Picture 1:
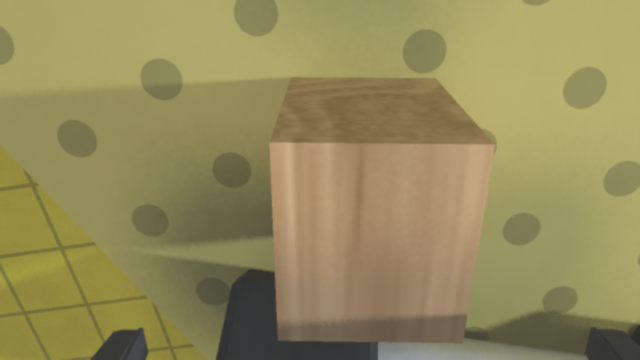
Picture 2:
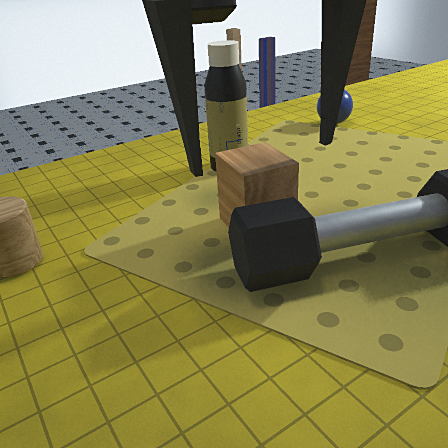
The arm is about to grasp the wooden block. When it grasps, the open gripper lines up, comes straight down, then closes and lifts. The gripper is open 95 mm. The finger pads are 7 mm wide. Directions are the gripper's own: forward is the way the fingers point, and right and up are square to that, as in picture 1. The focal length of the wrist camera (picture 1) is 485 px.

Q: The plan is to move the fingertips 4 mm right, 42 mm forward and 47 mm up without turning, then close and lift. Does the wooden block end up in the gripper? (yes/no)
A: no

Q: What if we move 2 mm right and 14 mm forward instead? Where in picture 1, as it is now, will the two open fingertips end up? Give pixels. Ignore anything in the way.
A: [172, 298] and [565, 297]

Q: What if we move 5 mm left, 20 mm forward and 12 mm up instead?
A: [146, 242] and [536, 240]

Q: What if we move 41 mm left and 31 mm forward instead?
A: [39, 261] and [381, 259]
